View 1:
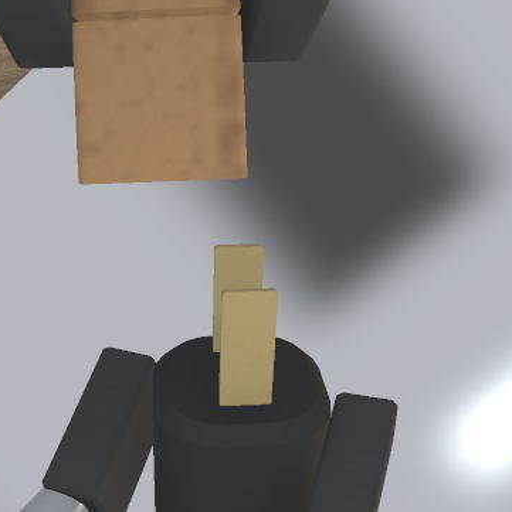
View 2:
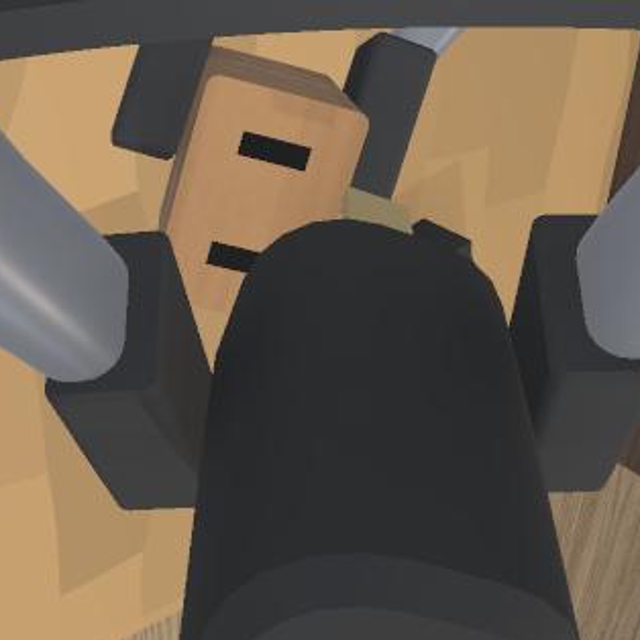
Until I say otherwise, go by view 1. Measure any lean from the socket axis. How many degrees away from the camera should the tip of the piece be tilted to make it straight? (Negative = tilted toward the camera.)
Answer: 14°

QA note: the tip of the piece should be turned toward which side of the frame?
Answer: Left

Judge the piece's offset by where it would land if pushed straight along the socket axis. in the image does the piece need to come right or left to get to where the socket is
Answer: left

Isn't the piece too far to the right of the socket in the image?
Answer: Yes

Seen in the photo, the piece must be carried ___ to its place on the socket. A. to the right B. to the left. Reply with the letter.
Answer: B
